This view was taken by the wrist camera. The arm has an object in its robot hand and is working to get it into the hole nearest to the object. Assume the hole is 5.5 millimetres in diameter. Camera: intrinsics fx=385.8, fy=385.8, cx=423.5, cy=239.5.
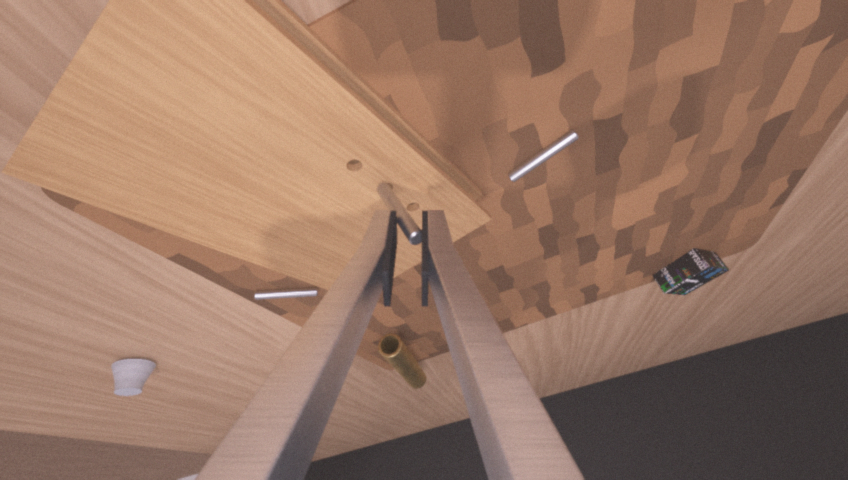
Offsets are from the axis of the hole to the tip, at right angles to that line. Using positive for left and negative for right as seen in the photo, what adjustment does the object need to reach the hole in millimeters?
-1 mm
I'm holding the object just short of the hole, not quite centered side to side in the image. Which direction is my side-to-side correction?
Rightward.
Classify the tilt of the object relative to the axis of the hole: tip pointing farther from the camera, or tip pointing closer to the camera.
farther
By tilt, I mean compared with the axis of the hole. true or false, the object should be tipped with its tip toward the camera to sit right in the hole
true
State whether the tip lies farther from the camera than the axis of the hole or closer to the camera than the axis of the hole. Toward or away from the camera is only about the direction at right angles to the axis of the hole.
closer
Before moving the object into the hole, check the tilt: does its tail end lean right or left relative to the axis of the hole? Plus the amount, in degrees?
right, 13°
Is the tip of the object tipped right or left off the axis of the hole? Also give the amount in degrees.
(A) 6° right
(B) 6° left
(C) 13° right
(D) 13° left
D
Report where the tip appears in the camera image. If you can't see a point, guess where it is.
[382, 188]
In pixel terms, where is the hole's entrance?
[386, 188]
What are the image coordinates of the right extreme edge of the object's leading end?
[387, 186]
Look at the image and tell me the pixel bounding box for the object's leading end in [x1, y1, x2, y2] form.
[377, 183, 387, 193]
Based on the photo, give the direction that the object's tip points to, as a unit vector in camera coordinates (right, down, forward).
[-0.39, -0.56, 0.73]
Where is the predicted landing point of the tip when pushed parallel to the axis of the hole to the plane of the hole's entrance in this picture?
[381, 183]
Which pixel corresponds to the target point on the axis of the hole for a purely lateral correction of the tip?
[387, 193]
